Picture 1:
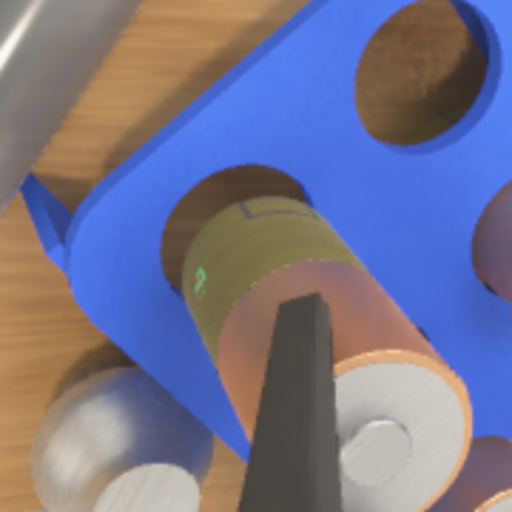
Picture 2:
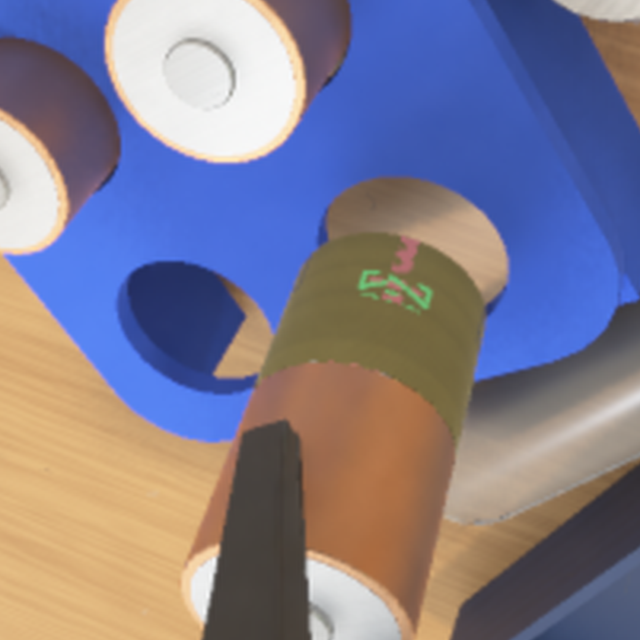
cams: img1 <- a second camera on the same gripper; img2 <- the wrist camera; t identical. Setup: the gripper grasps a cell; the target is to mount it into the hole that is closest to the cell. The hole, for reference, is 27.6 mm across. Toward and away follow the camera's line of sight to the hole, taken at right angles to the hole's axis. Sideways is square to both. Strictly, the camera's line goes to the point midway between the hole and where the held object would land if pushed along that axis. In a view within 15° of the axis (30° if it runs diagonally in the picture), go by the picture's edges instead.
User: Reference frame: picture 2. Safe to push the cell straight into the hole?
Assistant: No. Tilt the cell's back end 5.1° left, pivoting on its tip. Then guide it straight in.

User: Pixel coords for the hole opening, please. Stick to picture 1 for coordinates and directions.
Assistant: (240, 241)

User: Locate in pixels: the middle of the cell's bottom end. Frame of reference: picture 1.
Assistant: (262, 271)

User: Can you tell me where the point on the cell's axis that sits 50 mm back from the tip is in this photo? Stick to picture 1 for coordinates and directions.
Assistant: (373, 448)

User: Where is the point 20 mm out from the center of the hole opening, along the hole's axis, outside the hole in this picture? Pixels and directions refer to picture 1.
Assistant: (283, 298)

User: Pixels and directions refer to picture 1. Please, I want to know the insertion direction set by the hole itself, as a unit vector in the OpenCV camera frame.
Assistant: [-0.36, -0.40, 0.84]

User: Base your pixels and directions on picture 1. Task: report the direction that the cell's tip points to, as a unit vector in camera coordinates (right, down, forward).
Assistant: [-0.28, -0.36, 0.89]

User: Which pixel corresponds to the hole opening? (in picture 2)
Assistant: (410, 259)

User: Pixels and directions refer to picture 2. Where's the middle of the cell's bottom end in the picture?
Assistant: (389, 305)

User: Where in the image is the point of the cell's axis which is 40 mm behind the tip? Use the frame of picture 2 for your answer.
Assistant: (316, 543)

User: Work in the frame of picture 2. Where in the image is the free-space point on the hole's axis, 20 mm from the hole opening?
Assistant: (369, 350)

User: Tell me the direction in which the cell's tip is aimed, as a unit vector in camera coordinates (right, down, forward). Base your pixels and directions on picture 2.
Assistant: [0.28, -0.68, 0.68]

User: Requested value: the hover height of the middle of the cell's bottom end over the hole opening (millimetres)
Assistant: 10.8 mm

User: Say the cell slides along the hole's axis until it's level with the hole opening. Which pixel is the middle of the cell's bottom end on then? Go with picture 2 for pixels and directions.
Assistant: (411, 258)

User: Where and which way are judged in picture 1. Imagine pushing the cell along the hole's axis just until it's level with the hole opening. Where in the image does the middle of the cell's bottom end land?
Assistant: (240, 242)

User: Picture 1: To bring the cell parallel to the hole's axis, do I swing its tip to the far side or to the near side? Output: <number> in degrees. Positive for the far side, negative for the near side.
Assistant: -5.0

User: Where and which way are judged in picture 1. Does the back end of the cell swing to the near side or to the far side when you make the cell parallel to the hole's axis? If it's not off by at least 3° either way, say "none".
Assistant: far side
